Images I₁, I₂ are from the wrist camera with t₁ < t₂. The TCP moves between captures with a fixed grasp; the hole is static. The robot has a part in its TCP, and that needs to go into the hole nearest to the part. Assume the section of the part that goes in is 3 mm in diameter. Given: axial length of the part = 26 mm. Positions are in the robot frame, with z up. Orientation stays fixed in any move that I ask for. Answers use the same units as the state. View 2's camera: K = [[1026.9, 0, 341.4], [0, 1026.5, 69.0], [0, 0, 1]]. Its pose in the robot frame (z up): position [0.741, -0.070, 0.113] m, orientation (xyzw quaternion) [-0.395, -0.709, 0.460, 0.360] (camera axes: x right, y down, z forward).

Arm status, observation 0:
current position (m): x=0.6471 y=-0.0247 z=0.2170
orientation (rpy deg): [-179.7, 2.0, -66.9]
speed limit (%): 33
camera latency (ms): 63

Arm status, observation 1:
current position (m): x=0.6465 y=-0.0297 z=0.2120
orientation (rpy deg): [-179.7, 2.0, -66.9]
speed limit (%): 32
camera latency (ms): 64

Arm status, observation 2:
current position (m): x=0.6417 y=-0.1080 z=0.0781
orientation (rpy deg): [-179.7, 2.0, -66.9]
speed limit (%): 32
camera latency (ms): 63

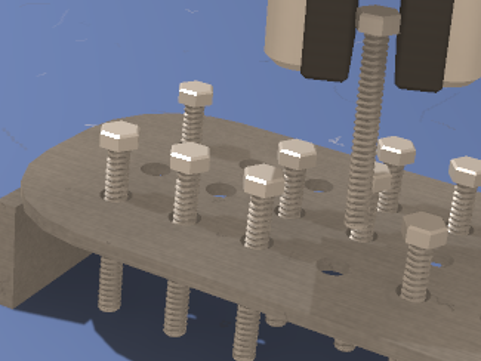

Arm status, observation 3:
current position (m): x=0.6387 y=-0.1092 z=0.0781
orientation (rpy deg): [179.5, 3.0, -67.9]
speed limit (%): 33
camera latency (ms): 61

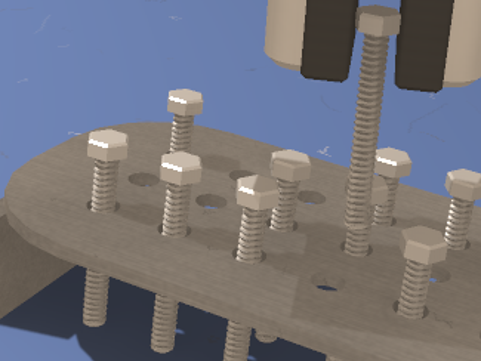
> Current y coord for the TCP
-0.1092 m
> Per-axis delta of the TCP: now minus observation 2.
x=-0.0030 y=-0.0012 z=0.0000
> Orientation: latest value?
[179.5, 3.0, -67.9]
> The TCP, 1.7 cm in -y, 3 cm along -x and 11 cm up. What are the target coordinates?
x=0.6087 y=-0.1262 z=0.1881
